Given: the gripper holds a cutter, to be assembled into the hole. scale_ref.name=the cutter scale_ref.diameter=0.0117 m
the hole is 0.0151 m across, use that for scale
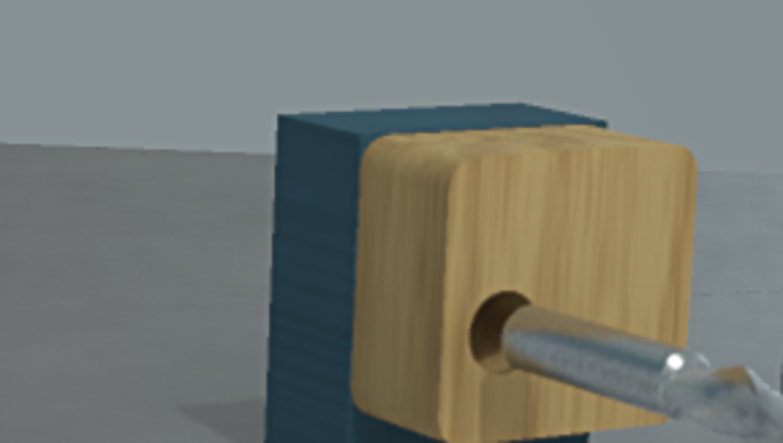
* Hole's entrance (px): (503, 332)
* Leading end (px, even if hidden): (524, 336)
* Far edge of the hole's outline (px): (535, 342)
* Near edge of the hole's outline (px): (471, 322)
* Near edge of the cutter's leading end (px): (504, 330)
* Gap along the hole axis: 0.0062 m
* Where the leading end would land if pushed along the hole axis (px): (503, 329)
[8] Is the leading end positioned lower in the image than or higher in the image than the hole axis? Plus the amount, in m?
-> 0.0004 m higher
